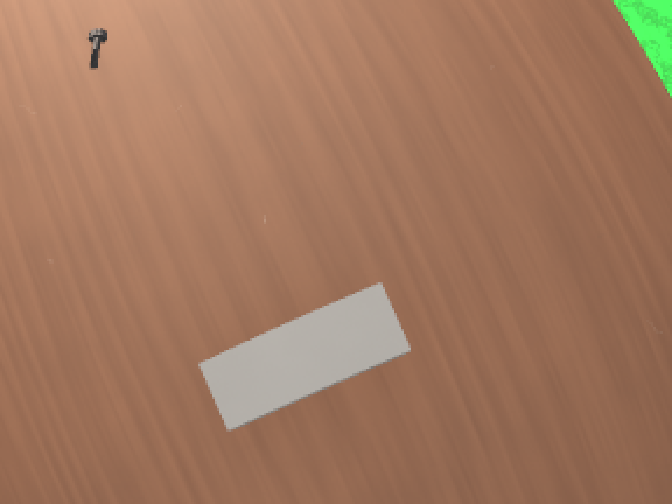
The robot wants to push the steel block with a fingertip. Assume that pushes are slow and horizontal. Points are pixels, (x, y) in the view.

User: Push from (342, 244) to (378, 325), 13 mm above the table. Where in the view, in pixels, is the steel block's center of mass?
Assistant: (305, 357)

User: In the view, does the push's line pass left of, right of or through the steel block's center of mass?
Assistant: Right of it

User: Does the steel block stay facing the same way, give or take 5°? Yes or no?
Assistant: No
